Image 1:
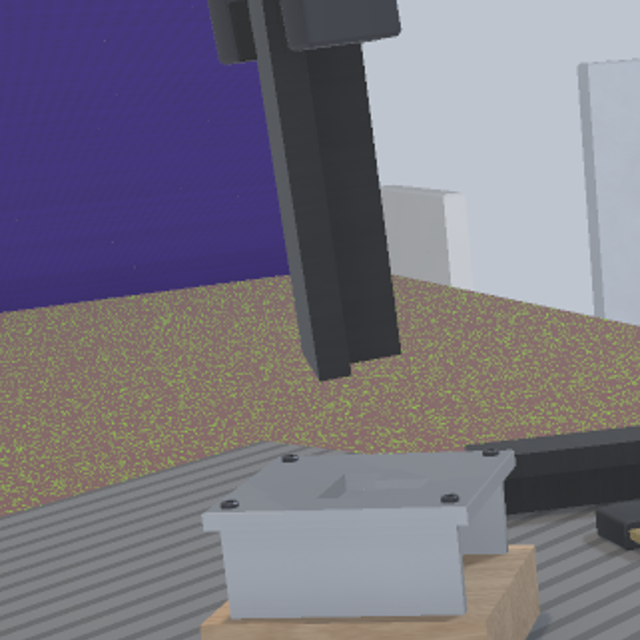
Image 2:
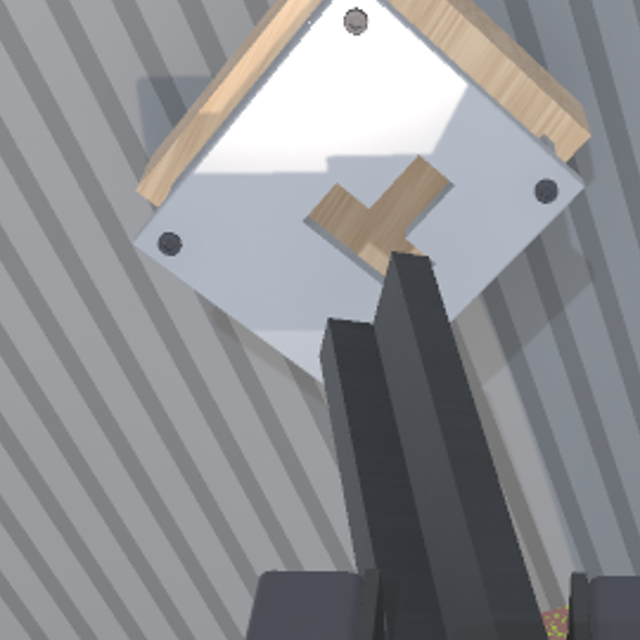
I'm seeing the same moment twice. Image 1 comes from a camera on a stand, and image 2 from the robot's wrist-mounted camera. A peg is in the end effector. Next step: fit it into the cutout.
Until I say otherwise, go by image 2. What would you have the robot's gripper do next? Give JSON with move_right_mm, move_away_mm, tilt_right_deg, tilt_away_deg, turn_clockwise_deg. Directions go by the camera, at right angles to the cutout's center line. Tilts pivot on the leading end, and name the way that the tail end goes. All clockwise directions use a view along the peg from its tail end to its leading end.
{"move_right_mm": -0.9, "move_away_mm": -3.0, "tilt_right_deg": -9, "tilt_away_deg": -6, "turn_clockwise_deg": 28}
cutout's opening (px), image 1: [377, 484]
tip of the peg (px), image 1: [354, 358]
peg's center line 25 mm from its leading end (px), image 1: [341, 266]
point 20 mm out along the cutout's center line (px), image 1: [370, 410]
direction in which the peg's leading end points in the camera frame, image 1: [0.06, 0.90, 0.42]
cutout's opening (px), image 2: [394, 216]
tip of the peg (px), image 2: [395, 310]
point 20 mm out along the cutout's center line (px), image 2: [392, 259]
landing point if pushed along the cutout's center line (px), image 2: [398, 231]
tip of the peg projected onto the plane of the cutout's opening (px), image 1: [368, 487]
